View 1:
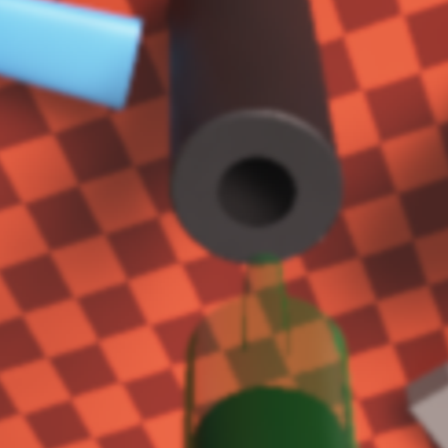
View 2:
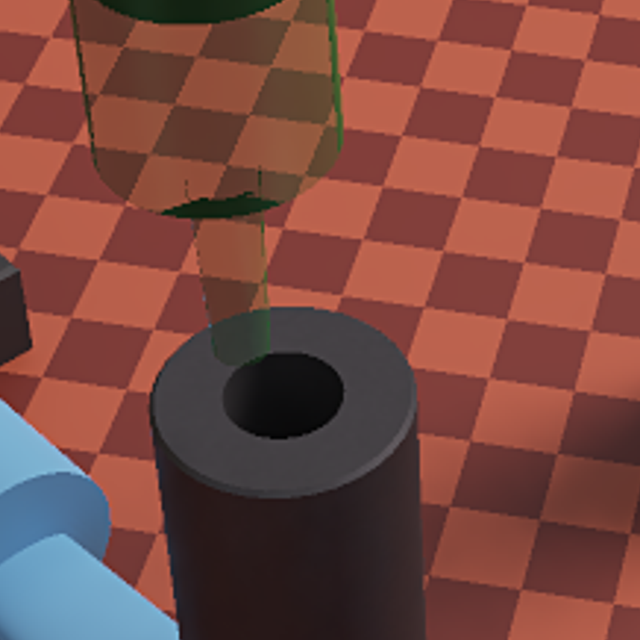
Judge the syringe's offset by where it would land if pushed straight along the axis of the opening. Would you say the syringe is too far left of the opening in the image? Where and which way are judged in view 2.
Yes
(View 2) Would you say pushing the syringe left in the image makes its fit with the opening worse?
Yes
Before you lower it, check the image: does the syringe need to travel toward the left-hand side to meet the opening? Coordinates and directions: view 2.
No
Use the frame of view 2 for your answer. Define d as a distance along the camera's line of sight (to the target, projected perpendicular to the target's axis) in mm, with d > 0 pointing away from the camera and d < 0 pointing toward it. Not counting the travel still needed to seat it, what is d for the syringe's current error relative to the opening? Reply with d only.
-3.6
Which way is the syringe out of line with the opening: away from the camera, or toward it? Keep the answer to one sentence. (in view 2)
It is out of line toward the camera.
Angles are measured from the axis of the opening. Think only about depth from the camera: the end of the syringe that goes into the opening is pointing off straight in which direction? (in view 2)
Toward the camera
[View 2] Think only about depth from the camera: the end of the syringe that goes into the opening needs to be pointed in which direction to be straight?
Away from the camera
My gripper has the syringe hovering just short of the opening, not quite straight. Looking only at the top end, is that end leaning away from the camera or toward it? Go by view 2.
Away from the camera.
